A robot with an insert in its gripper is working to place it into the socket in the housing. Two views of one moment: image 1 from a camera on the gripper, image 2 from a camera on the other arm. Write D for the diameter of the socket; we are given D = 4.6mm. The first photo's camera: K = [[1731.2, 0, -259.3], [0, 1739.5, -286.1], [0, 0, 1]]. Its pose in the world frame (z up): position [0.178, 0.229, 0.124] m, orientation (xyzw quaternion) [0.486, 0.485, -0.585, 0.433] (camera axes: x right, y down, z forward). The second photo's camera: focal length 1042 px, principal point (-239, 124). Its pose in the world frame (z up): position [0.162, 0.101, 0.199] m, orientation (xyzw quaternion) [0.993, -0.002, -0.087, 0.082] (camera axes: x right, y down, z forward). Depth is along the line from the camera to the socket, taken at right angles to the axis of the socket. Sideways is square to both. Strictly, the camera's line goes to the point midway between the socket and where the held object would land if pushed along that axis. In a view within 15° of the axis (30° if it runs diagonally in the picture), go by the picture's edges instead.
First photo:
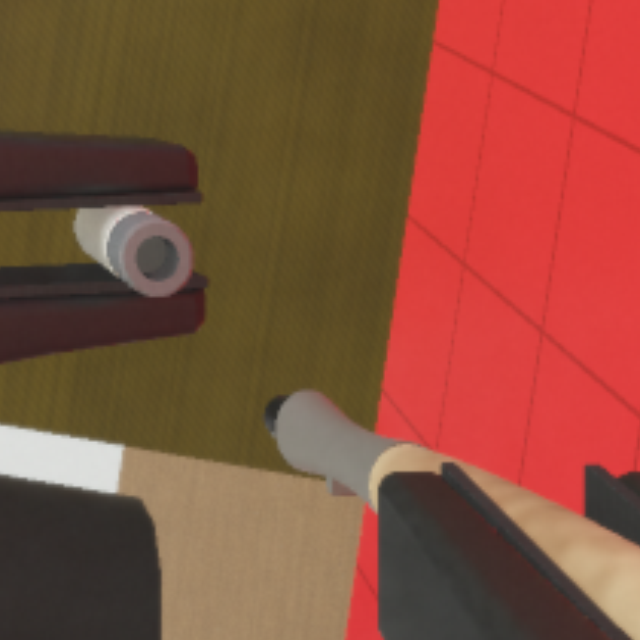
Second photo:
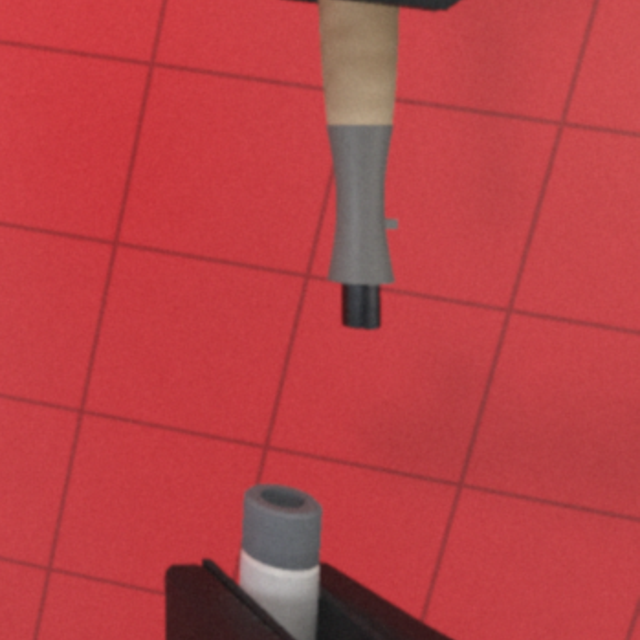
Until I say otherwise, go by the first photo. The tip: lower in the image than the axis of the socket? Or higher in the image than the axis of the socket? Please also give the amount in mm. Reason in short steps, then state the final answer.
Tip at (283, 416), socket at (157, 258)
Gap along the axis ≈ 17.4 mm
Pushed straight in, it lands at (229, 374)
Its miss has a component of 115.8 px down in the image
Scale that way ≈ 10.05 px/mm
Offset = 115.8 / 10.05 = 11.5 mm
=> lower, 11.5 mm
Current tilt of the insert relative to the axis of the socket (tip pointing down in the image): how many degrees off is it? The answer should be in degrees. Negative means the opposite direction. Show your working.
Tip at (283, 416)
50 mm back along its center line: (610, 602)
If it were straight, that would be at (531, 609)
The difference has a component of 5.2 px up in the image
At about 16.45 px/mm, that's 5.2 / 16.45 = 0.3 mm
Its tail end leans asin(0.3 / 50) = 0° that way
=> 0
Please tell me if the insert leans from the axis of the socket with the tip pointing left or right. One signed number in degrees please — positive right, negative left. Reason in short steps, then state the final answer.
Tip at (283, 416)
50 mm back along its center line: (610, 602)
If it were straight, that would be at (531, 609)
The difference has a component of 81.7 px right
At about 15.24 px/mm, that's 81.7 / 15.24 = 5.4 mm
Its tail end leans asin(5.4 / 50) = 6° that way, so its tip points left
=> -6
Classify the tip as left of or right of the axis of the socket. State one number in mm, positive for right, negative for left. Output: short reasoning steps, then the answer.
Tip at (283, 416), socket at (157, 258)
Gap along the axis ≈ 17.4 mm
Pushed straight in, it lands at (229, 374)
Its miss has a component of 67.6 px right
Scale that way ≈ 9.58 px/mm
Offset = 67.6 / 9.58 = 7.1 mm
=> 7.1
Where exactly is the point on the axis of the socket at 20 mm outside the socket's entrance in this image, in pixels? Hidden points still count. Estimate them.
(211, 293)
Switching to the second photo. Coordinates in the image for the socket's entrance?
(282, 498)
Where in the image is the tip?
(361, 326)
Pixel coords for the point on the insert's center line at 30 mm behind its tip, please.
(358, 67)
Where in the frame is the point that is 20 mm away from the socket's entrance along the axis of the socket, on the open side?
(291, 323)
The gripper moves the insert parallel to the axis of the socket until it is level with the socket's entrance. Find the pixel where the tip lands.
(352, 469)
